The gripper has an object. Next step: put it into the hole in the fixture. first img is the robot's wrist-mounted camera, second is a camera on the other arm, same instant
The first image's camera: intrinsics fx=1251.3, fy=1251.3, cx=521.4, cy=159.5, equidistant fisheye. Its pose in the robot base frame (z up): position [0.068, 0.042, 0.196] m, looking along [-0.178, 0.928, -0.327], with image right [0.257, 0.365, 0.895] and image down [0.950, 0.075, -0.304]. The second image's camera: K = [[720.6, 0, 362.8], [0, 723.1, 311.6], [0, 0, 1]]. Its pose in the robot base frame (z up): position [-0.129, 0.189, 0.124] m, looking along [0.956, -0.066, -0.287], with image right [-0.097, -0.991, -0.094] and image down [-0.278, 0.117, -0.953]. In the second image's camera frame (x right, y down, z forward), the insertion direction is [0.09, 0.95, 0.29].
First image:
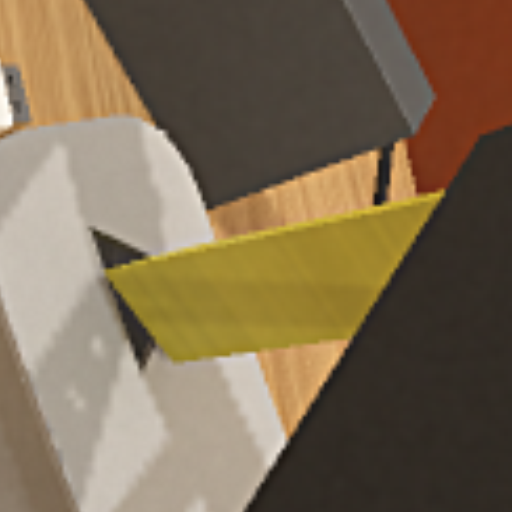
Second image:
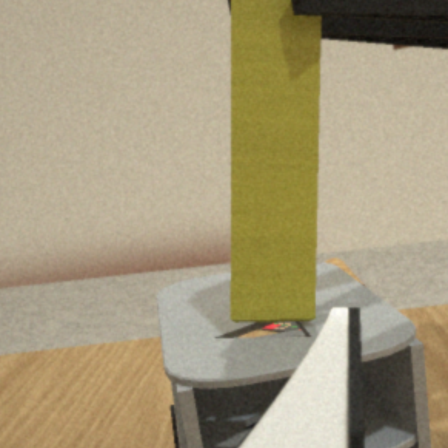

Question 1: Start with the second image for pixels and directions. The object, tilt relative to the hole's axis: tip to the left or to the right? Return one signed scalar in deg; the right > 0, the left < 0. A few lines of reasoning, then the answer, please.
Tip at (270, 318)
50 mm back along its center line: (272, 103)
If it were straight, that would be at (240, 103)
The difference has a component of 31.8 px to the right
At about 4.45 px/mm, that's 31.8 / 4.45 = 7.1 mm
Its rear end leans asin(7.1 / 50) = 8° that way, so its tip points to the left
So: -8

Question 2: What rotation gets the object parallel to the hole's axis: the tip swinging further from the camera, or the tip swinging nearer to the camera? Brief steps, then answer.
If it were straight, the object would be seen about 74° from end-on
It's seen about 80° from end-on
Its rear end leans 80 - 74 = 6° further from the camera, so its tip points nearer to the camera
So: Further

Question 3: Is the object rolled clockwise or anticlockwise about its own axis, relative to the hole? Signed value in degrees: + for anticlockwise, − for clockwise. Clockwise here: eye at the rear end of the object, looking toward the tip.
+29
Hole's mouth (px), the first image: (140, 291)
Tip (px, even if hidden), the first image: (152, 294)
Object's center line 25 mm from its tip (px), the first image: (268, 272)
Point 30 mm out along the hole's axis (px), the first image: (292, 240)
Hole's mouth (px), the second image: (271, 327)
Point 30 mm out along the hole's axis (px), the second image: (254, 203)
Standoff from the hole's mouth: 2.1 mm
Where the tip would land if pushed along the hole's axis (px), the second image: (271, 326)
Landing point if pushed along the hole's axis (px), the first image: (142, 297)
